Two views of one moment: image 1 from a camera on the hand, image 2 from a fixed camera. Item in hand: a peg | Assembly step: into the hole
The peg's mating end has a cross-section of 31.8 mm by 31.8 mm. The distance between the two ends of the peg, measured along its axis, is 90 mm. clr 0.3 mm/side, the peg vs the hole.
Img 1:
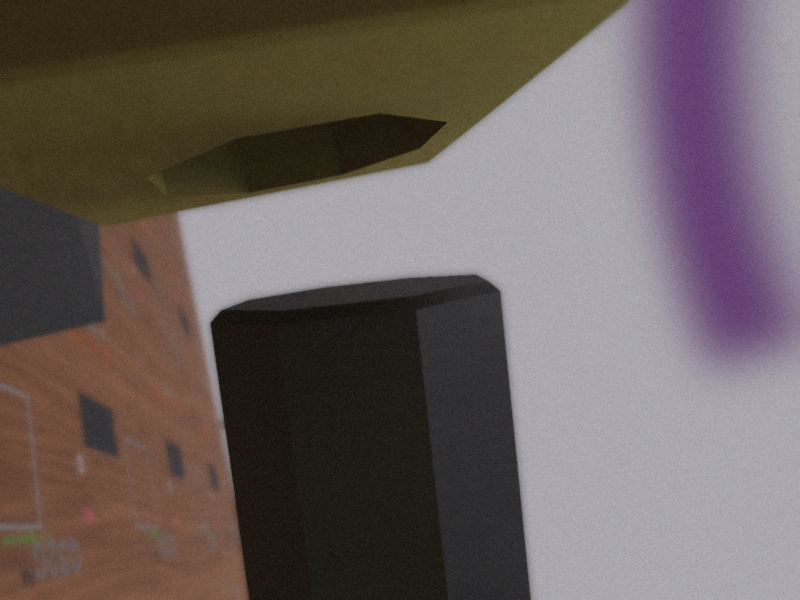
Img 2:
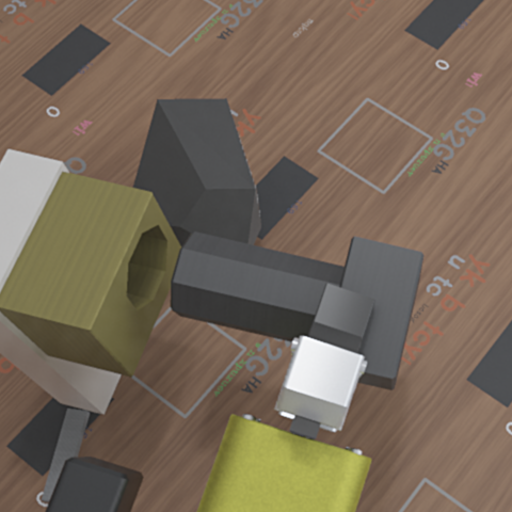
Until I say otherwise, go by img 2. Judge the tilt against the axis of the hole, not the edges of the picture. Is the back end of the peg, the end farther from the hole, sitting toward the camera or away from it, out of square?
Away from it
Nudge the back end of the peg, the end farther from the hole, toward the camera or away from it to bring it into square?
Toward the camera
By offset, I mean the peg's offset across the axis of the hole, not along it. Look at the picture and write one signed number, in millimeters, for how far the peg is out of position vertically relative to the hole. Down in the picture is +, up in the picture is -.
-1.1 mm
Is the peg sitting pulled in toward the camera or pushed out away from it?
Pulled in toward the camera, 2.9 mm.
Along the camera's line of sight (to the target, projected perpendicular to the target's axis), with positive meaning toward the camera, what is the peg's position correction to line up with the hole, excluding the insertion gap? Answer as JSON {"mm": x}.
{"mm": -2.9}
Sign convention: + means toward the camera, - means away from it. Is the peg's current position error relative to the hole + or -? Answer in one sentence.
The error is +.
